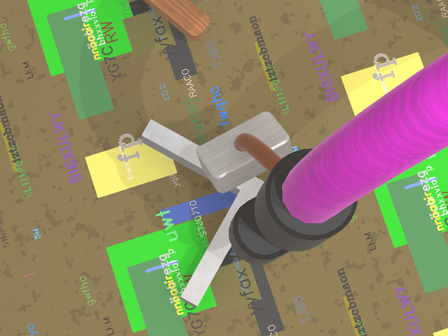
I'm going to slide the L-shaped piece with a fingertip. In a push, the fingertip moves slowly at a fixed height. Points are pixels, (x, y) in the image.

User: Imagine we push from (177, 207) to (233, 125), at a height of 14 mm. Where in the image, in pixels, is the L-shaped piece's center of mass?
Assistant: (210, 203)

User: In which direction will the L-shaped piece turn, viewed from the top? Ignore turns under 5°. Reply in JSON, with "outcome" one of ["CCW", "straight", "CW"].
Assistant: {"outcome": "CW"}
